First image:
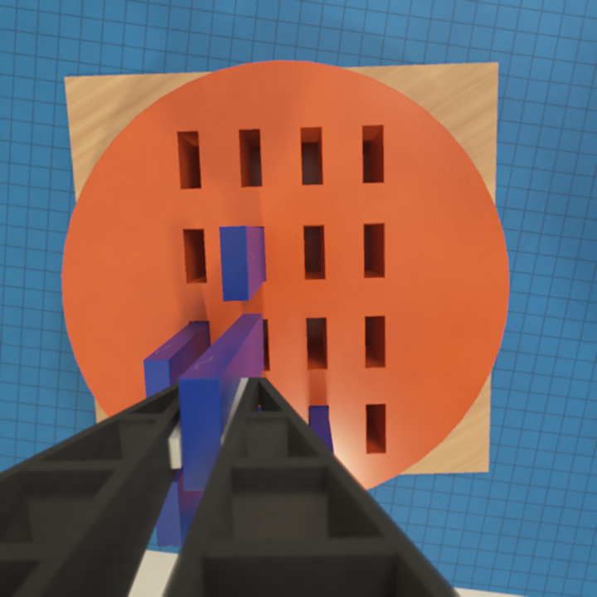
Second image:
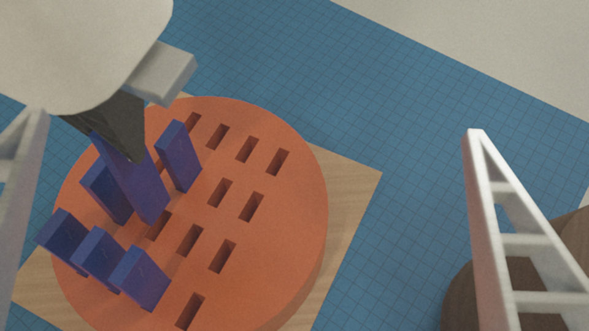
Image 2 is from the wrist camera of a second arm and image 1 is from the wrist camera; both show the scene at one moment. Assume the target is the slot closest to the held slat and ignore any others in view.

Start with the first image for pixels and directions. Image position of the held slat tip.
[253, 340]
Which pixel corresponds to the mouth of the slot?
[258, 345]
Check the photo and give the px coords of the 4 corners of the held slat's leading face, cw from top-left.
[242, 313], [262, 313], [263, 367], [244, 367]
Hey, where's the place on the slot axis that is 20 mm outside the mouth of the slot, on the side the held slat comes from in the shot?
[253, 360]
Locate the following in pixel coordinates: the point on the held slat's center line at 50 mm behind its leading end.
[232, 378]
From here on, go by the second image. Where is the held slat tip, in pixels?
[156, 210]
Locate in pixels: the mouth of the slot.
[158, 224]
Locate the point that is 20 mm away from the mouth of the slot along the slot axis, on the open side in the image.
[148, 211]
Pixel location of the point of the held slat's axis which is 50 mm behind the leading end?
[132, 165]
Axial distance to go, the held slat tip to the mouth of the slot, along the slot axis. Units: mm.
11 mm
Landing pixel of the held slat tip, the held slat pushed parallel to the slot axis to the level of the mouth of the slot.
[161, 218]
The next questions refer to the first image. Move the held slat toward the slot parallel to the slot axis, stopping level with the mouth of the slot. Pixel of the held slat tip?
[256, 333]
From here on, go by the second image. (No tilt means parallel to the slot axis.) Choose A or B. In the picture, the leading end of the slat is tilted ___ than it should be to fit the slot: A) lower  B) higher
A
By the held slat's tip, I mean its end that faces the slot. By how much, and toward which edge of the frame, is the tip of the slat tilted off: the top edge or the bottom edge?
2° toward the bottom edge
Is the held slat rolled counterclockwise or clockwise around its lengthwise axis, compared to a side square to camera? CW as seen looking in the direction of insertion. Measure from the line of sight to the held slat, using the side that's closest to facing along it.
counterclockwise
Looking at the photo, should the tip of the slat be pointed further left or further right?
It should be pointed further right.
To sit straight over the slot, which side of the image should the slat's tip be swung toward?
Right
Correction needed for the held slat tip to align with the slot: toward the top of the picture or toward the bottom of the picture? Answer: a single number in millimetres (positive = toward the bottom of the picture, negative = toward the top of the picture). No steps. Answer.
+4
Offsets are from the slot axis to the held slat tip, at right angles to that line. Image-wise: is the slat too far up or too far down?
Too far up
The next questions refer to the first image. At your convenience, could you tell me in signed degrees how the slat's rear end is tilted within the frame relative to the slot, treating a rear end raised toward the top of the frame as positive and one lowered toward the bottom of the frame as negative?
+3°
